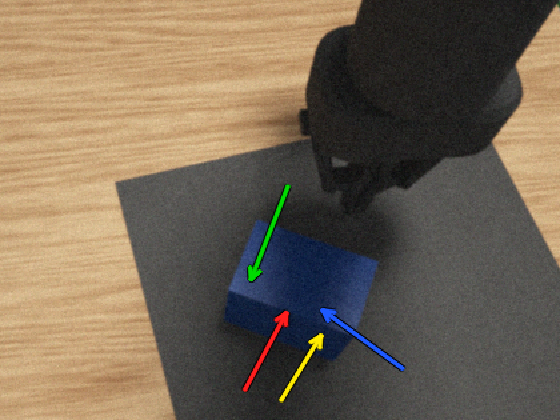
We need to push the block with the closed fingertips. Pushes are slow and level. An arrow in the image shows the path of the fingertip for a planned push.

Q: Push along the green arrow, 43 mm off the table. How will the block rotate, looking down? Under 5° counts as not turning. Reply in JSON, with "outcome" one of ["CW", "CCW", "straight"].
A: {"outcome": "CCW"}

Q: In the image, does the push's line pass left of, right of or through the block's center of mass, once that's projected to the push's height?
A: Left of it

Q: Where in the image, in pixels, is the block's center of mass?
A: [296, 292]

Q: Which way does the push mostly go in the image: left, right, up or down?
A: down

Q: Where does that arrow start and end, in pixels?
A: From [287, 186] to [251, 279]
